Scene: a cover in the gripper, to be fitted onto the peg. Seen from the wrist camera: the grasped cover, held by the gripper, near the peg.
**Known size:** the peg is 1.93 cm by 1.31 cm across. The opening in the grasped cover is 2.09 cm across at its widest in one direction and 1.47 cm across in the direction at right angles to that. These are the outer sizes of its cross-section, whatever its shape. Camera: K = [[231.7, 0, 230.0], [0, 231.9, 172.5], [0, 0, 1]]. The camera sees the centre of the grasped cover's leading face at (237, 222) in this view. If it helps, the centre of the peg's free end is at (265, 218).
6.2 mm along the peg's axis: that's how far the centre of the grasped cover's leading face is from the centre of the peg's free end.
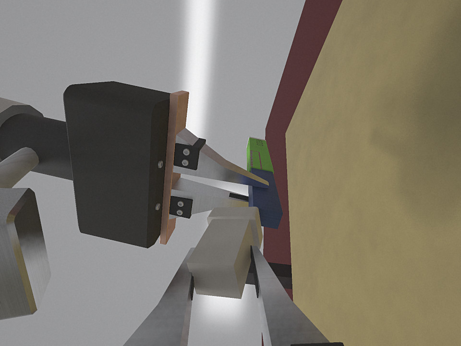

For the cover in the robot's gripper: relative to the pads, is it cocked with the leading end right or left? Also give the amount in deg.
Right, 18°

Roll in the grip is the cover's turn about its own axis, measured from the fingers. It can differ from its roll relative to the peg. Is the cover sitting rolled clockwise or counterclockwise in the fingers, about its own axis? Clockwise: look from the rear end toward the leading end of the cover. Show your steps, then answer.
Across its leading end, its midline runs from (216, 222) to (260, 222)
Square in the fingers, that would run from (215, 219) to (261, 226)
So it's rolled about 11° counterclockwise
So: Counterclockwise

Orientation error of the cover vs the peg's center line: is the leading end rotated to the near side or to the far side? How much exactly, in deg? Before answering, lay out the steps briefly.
Leading end at (237, 222)
30 mm back along its center line: (223, 256)
If it were straight, that would be at (235, 259)
The difference has a component of 1.3 px to the near side
At about 1.49 px/mm, that's 1.3 / 1.49 = 0.9 mm
Its rear end leans asin(0.9 / 30) = 2° that way, so its leading end points to the far side
So: Far side, 2°

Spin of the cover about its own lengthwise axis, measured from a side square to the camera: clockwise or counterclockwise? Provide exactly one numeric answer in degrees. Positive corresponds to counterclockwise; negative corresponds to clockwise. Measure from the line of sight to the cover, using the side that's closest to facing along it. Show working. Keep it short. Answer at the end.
Across its leading end, its midline runs from (216, 222) to (260, 222)
Square to the camera, that would run from (216, 213) to (259, 232)
So it's rolled about 28° counterclockwise
So: 28

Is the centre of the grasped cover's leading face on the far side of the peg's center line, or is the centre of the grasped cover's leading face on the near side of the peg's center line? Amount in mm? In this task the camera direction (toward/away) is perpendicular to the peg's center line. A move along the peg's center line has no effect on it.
Near side, 1.7 mm

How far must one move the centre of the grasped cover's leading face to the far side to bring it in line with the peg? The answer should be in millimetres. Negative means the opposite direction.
1.7

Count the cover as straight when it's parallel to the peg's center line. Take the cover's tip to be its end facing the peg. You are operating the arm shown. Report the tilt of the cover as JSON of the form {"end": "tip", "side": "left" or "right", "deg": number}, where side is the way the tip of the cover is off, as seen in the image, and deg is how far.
{"end": "tip", "side": "right", "deg": 12}

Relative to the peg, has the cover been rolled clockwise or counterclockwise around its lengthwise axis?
Counterclockwise

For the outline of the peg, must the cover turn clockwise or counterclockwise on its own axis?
Clockwise
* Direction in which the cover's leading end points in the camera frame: [0.27, -0.39, 0.88]
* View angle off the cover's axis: 38°
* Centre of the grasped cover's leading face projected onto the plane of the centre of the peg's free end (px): (238, 216)
